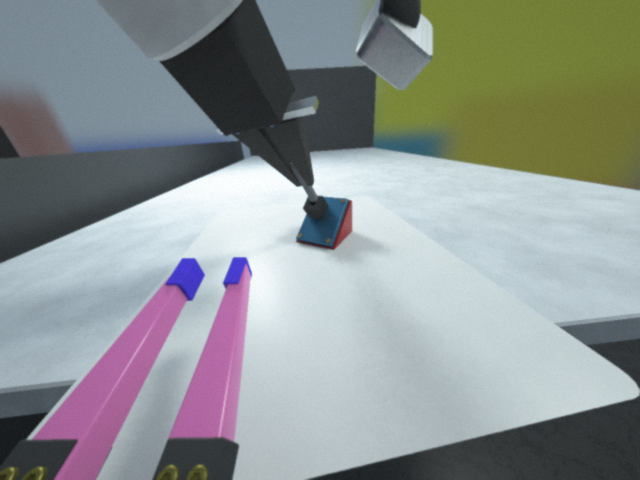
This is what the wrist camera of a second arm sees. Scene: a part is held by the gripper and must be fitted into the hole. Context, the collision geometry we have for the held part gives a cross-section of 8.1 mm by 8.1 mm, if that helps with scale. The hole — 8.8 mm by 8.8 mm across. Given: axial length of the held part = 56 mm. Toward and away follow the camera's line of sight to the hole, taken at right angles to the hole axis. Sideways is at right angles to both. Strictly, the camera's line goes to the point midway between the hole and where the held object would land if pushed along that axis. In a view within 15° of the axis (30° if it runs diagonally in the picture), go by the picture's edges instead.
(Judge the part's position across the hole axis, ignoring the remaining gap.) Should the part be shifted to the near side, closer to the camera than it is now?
No

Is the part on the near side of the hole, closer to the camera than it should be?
Yes

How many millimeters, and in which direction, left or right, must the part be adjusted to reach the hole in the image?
4.1 mm, left

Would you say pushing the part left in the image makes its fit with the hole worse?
No
